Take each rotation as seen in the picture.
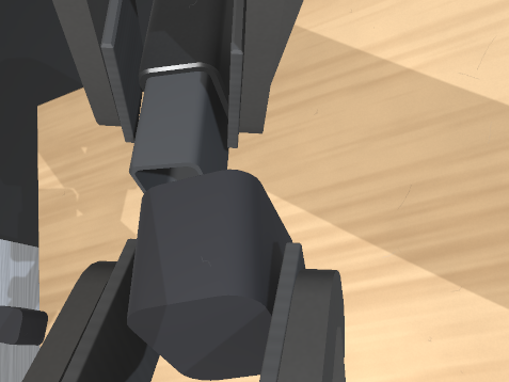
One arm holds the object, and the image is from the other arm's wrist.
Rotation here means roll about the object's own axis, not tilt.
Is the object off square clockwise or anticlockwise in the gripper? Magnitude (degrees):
7 deg anticlockwise
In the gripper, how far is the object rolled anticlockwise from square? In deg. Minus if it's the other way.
7
